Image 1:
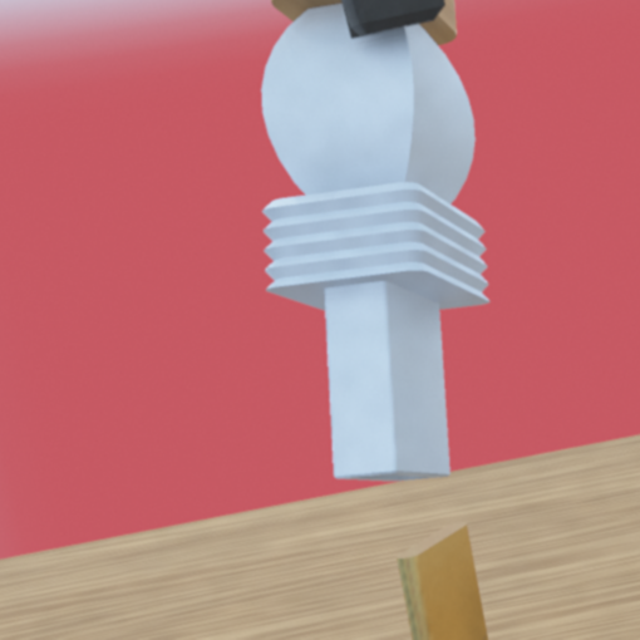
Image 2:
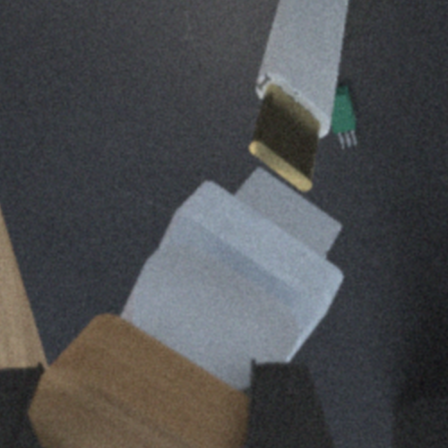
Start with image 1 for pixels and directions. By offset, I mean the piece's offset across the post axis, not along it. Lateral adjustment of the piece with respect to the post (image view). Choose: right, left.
Right

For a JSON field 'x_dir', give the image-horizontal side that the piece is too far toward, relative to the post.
left

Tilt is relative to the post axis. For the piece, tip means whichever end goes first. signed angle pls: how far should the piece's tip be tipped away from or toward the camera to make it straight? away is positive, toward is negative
+13°

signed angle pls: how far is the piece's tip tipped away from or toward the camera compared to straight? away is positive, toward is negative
-13°

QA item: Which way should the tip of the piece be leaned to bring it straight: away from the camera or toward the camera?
The tip should be leaned 13° away from the camera.

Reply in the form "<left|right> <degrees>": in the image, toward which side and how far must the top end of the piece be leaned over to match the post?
left 7

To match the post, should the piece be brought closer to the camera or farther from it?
Farther

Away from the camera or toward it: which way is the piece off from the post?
toward
